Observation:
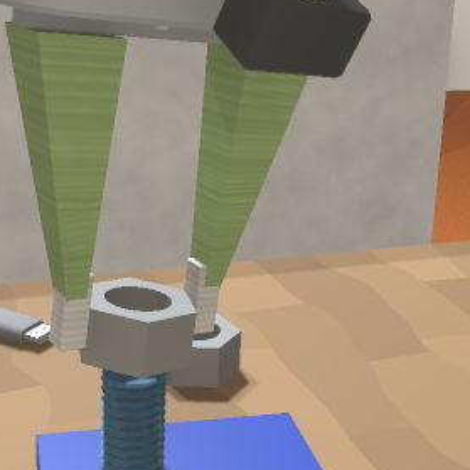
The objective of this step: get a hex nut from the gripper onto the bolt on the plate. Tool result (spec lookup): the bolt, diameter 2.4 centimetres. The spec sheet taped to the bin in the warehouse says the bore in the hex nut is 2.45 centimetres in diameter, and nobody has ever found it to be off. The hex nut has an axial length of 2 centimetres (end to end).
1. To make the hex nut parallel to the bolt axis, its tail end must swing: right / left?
left
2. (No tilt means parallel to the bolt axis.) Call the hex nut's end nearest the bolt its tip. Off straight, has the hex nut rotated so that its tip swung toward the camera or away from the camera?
Toward the camera
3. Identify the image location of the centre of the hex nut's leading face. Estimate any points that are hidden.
(131, 351)
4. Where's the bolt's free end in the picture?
(134, 369)
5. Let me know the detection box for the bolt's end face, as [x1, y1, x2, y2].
[104, 355, 163, 384]
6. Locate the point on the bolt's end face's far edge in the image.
(134, 355)
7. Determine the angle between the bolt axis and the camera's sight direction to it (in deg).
62
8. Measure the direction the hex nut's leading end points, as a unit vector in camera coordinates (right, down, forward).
[-0.13, 0.98, 0.17]
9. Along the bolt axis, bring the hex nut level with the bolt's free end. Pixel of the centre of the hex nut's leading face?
(131, 369)
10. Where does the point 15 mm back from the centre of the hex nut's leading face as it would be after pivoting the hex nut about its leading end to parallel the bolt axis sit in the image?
(132, 313)
